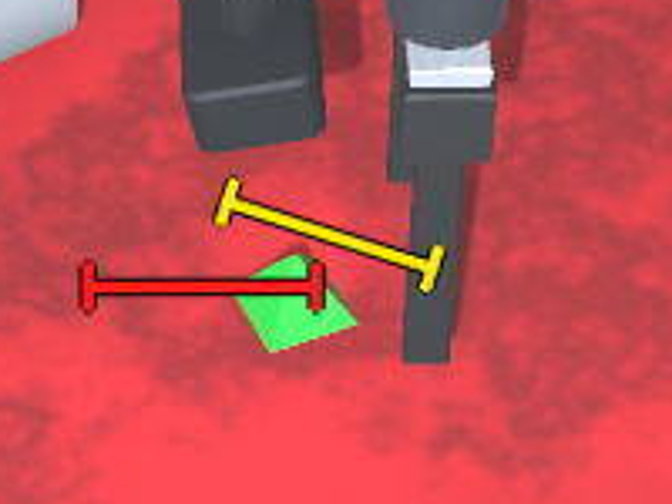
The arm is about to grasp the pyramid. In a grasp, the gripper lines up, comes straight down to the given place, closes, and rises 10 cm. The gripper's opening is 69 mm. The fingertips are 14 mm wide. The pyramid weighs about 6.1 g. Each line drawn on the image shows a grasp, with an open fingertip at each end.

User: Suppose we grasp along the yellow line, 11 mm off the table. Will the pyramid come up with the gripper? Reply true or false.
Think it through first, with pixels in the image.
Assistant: Open fingertips: [227, 202] and [432, 268]
Way in: clear.
Between the pads: nothing. They close 5 mm to the side of it.
Answer: false
